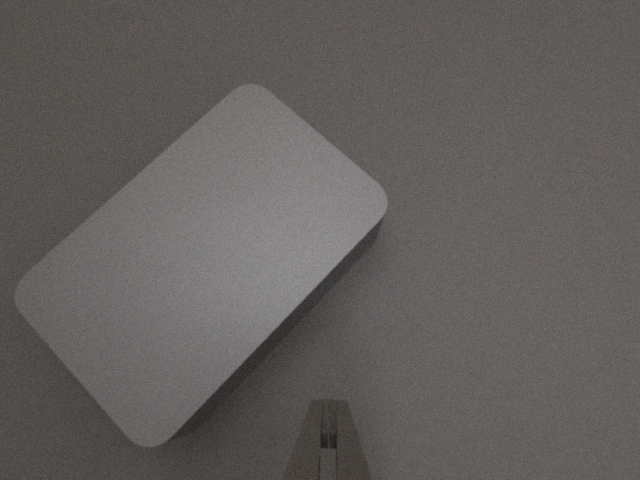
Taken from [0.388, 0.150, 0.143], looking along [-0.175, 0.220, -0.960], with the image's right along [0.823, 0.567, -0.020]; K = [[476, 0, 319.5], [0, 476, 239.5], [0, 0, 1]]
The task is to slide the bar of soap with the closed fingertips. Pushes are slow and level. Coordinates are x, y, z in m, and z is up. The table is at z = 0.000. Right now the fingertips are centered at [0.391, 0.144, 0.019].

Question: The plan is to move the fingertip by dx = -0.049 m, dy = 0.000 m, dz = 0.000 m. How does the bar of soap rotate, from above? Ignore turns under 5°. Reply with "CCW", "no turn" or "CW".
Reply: CW

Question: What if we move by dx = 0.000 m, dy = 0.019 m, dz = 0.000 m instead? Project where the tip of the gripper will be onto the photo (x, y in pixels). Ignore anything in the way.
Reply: [371, 341]
